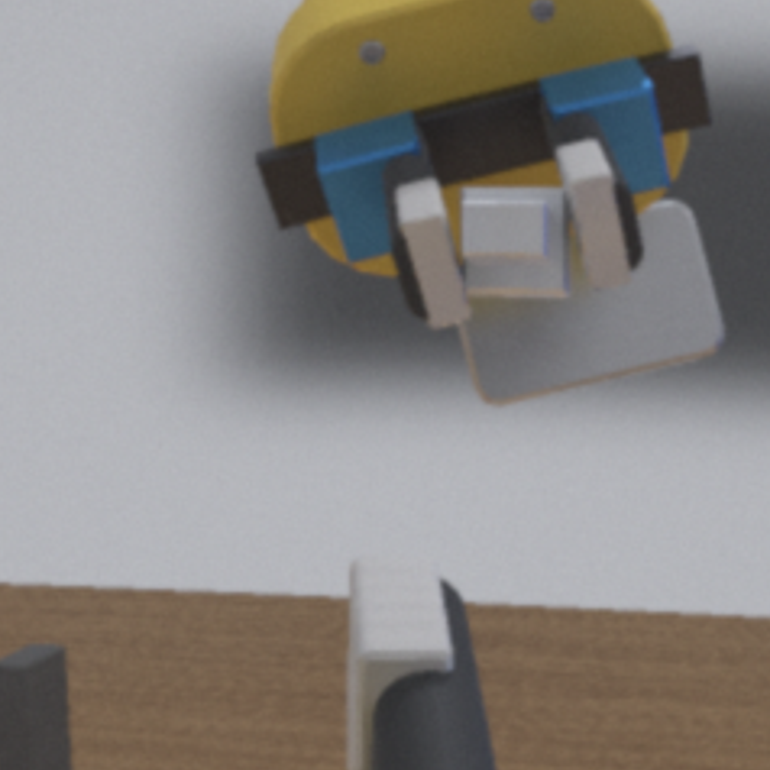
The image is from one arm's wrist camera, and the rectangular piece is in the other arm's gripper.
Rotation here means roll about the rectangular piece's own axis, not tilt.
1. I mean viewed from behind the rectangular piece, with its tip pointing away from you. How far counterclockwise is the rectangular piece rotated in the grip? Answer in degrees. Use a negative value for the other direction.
14.7

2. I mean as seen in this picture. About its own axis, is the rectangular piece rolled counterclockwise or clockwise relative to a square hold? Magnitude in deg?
Clockwise, 14.7°

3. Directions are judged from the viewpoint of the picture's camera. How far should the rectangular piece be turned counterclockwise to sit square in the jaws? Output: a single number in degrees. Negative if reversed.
14.7

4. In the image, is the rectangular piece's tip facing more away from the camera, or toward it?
Toward
